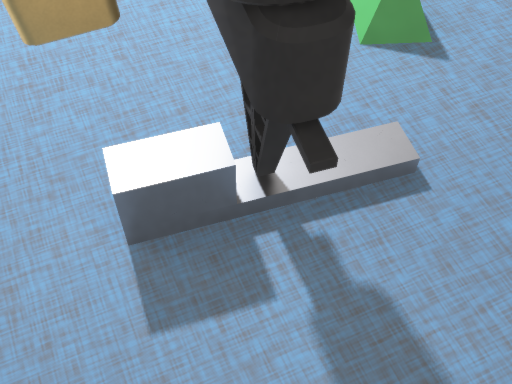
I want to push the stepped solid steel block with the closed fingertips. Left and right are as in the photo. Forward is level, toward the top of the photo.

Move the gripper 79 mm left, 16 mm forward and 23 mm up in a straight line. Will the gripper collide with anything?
Yes
